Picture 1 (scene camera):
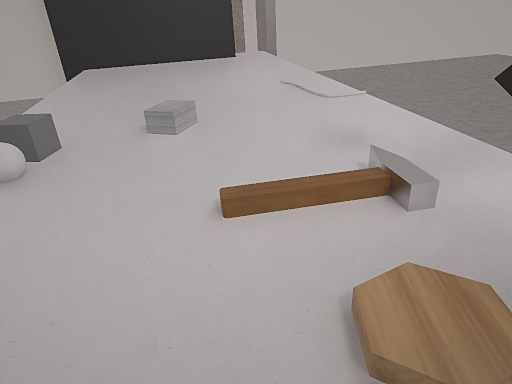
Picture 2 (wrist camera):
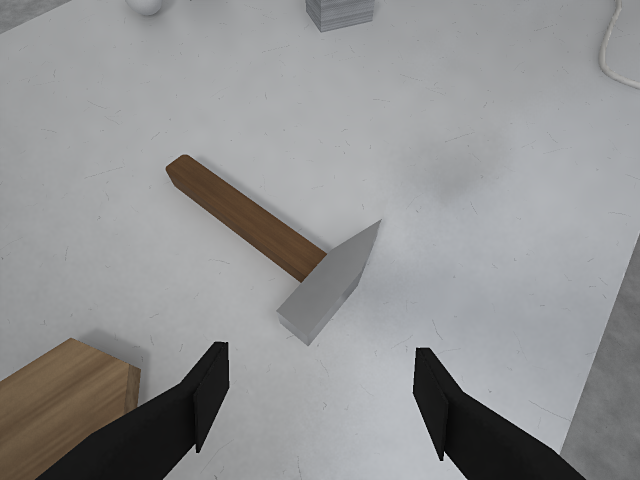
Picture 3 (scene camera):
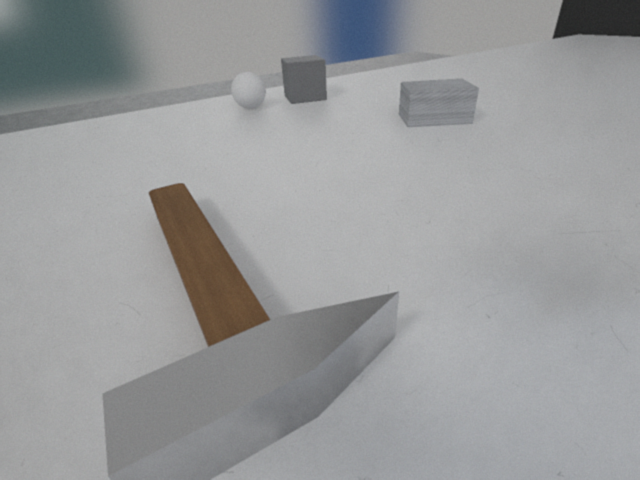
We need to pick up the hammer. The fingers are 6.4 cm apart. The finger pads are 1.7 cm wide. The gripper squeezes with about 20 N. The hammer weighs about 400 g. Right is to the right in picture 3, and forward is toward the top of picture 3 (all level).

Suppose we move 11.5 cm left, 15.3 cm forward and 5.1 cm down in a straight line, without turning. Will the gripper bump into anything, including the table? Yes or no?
No
